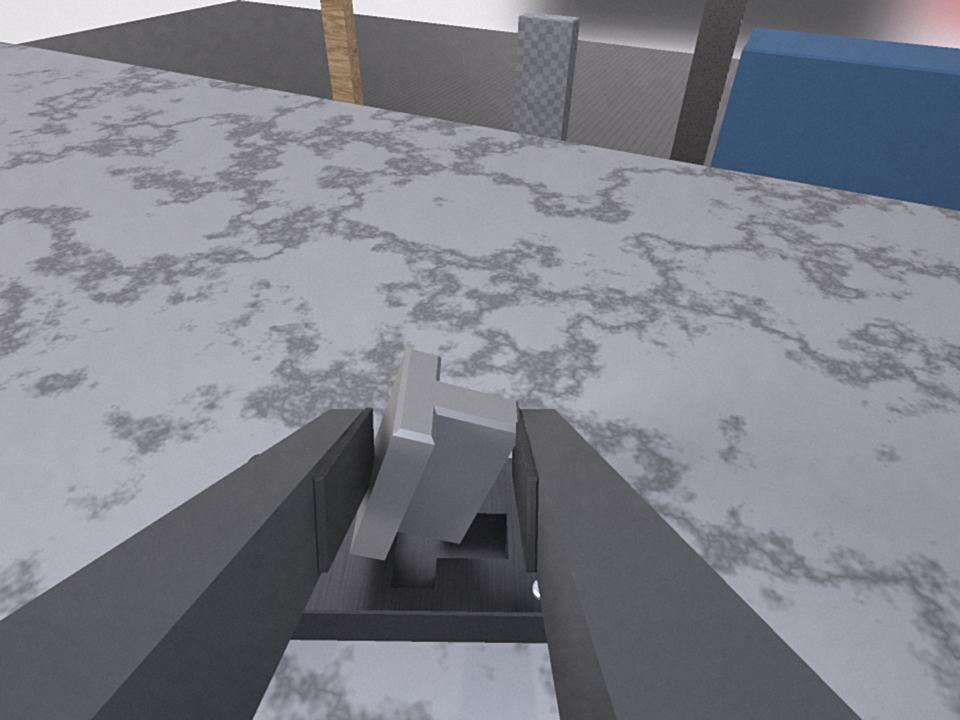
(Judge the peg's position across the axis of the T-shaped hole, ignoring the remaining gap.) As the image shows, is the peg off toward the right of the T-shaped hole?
No
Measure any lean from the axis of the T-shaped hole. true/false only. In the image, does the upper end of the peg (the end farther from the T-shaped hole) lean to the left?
false
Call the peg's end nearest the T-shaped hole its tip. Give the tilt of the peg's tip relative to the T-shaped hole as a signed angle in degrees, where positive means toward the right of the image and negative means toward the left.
-18°
